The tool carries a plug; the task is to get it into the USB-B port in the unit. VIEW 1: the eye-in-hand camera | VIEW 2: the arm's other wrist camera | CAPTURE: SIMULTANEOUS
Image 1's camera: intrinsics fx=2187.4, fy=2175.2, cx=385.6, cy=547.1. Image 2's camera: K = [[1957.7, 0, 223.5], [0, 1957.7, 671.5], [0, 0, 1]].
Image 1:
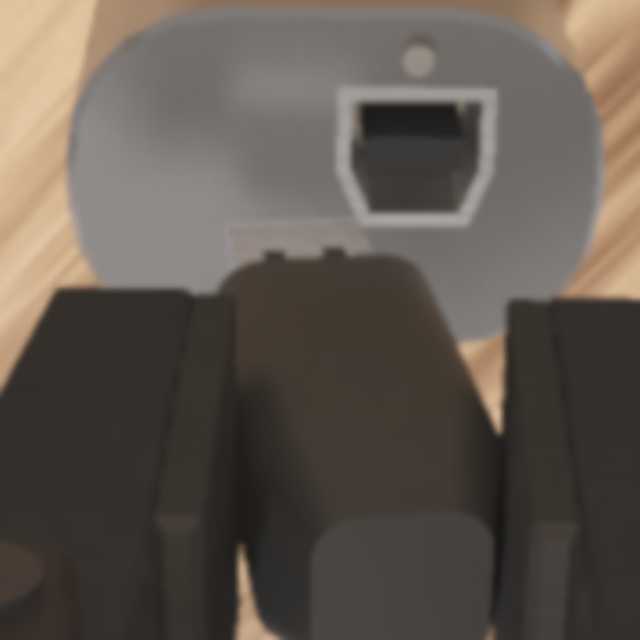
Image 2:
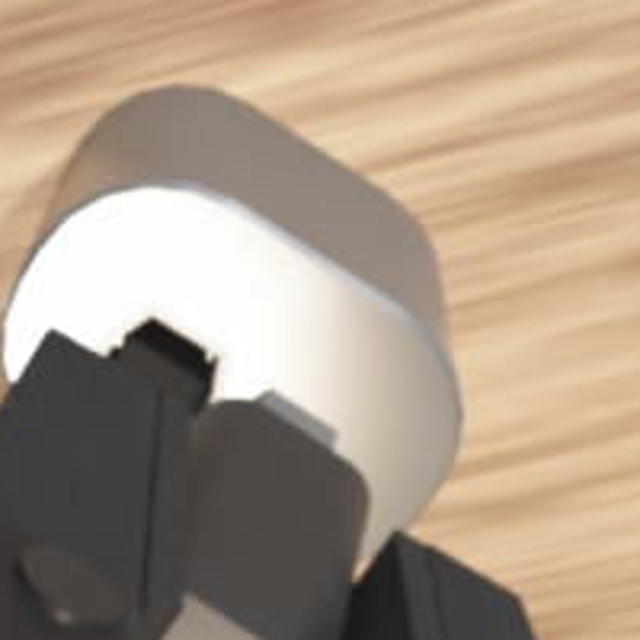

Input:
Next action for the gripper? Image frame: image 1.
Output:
Tilt the plug's back end 7.1° left, pivoting on its tip. Move the plug 0.84 cm right and 0.28 cm toward the camera. Then push it straight in.
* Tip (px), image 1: (291, 273)
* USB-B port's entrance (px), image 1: (415, 158)
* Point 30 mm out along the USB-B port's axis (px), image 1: (449, 362)
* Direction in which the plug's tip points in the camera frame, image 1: [-0.17, -0.51, 0.84]
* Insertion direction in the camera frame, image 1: [-0.05, -0.51, 0.86]
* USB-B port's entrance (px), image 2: (158, 377)
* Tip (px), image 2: (275, 449)
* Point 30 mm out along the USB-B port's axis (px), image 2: (121, 556)
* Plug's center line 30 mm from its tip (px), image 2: (207, 625)
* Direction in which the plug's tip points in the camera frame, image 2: [0.15, -0.42, 0.89]
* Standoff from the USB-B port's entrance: 1.02 cm
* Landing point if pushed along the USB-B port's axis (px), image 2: (278, 395)
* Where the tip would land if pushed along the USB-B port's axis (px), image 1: (289, 210)
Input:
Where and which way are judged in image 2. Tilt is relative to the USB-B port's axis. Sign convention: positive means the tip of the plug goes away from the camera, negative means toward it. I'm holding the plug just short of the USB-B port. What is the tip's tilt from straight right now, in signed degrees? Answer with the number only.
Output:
3.1
